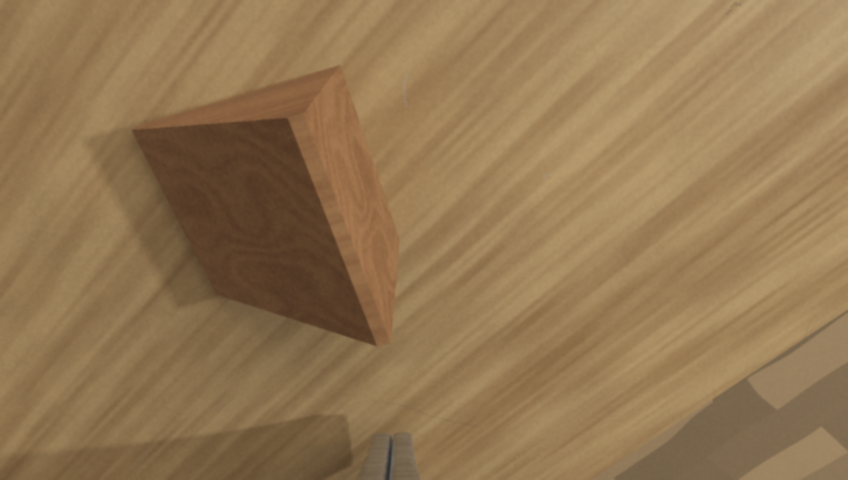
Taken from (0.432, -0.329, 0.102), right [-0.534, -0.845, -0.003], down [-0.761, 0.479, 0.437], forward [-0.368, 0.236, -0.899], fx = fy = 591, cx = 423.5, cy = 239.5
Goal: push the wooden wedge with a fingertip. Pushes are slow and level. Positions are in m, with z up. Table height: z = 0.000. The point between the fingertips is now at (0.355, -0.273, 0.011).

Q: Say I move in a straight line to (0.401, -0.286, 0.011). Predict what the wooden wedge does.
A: It slides along with almost no turn.
